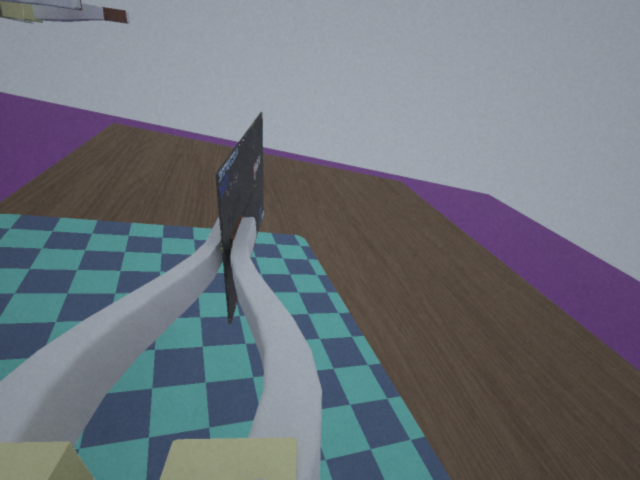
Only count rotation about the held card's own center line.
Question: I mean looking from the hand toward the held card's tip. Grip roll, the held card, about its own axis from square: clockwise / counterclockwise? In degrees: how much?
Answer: clockwise, 4°
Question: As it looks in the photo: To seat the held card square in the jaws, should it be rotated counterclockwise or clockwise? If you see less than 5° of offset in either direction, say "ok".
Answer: ok
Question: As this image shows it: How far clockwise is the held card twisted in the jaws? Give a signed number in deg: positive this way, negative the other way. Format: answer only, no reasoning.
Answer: 4
